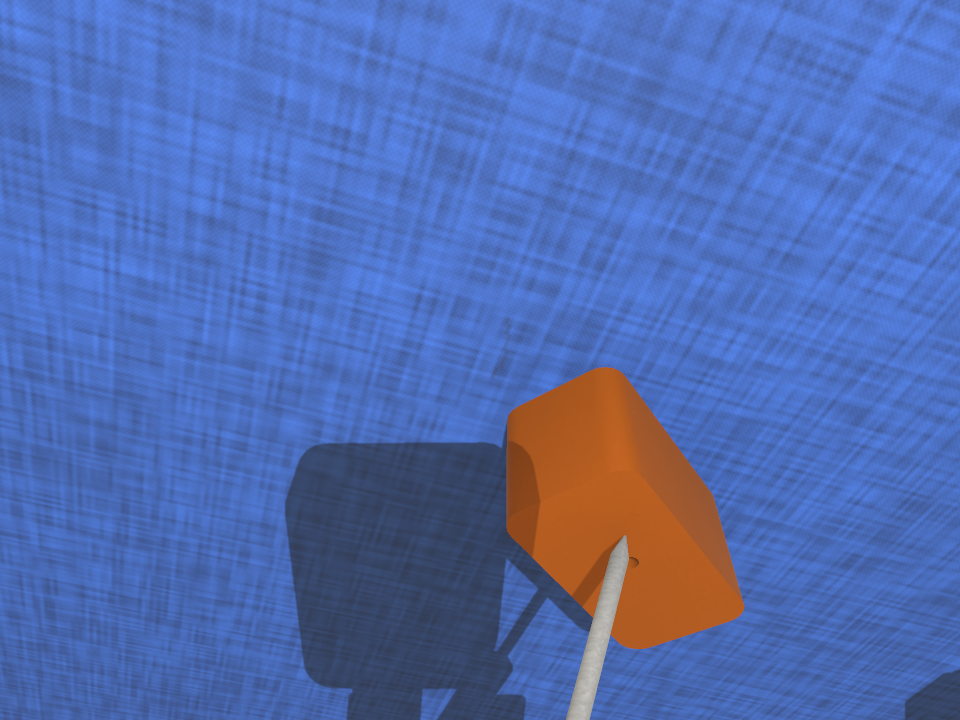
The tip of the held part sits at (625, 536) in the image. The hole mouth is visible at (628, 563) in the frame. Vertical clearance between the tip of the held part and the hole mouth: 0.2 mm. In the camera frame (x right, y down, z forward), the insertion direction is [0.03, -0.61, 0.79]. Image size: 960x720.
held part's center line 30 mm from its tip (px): (579, 714)

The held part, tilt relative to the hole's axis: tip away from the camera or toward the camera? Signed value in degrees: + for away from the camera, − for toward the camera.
4

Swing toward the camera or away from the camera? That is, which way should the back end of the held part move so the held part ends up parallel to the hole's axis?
away
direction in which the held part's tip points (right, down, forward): [0.34, -0.58, 0.75]
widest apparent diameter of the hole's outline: 20 px
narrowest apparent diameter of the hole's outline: 12 px

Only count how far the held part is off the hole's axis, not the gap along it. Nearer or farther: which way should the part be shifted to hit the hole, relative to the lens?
Farther
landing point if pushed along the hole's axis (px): (624, 535)
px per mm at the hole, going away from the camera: 3.9

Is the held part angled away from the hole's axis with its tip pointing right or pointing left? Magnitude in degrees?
right, 17°
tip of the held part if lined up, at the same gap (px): (629, 564)
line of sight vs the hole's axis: 53°
